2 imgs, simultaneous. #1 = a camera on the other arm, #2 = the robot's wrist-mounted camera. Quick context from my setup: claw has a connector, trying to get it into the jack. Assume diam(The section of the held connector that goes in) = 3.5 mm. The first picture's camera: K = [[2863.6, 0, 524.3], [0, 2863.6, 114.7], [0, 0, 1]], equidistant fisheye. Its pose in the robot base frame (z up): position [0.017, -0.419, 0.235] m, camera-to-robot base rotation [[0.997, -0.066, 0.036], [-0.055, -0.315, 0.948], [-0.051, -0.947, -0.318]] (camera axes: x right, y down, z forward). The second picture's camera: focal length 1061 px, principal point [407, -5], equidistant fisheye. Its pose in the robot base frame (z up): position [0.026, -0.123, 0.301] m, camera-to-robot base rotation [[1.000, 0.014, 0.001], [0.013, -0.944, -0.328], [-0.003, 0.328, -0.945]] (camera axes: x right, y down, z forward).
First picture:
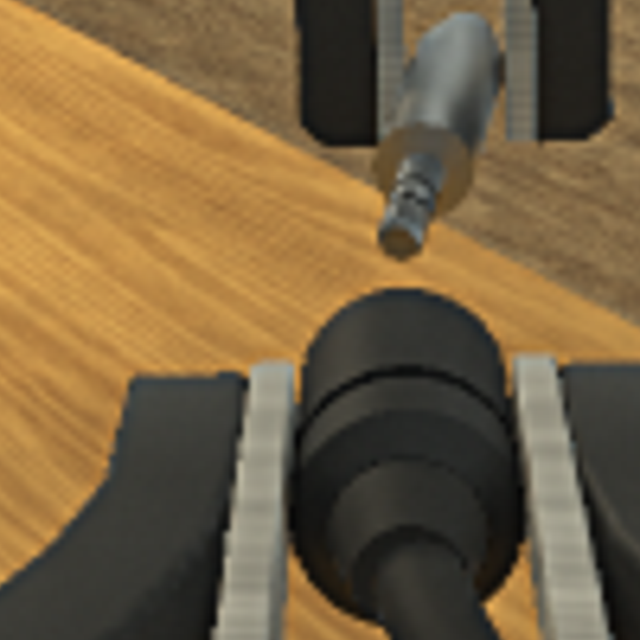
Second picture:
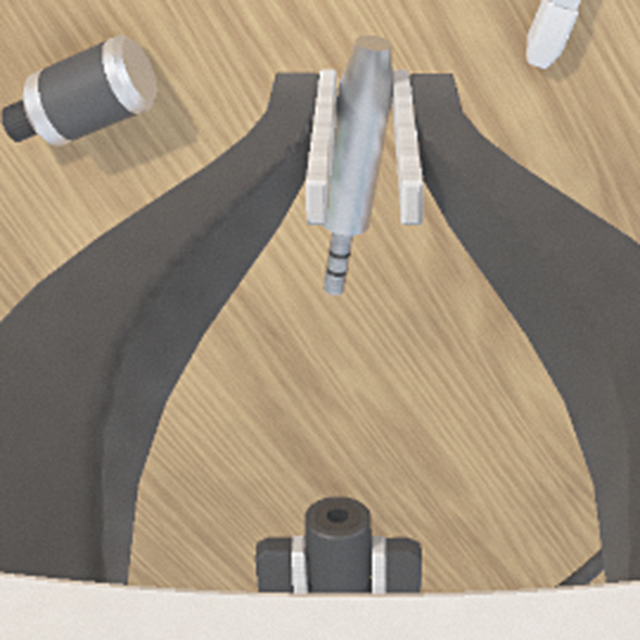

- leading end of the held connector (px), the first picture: [399, 242]
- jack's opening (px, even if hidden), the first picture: [403, 385]
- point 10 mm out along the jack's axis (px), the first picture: [402, 334]
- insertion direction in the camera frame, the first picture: [0.05, 0.22, -0.97]
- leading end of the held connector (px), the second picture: [333, 291]
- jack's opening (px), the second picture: [337, 515]
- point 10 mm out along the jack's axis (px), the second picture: [336, 474]
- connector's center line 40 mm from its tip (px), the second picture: [369, 71]
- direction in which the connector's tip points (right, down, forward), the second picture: [-0.16, 0.92, 0.36]
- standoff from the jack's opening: 45.4 mm
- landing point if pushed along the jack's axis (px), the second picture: [337, 502]
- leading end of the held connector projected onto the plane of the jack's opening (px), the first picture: [405, 447]

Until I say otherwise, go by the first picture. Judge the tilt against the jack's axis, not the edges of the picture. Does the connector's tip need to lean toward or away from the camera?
It needs to lean toward the camera.

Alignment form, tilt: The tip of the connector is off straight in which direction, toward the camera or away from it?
The tip is off straight by 8° away from the camera.

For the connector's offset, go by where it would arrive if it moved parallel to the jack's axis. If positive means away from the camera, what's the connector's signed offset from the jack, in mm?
+3.8 mm

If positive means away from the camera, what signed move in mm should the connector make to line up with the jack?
-3.8 mm

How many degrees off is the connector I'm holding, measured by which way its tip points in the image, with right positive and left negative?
-8°
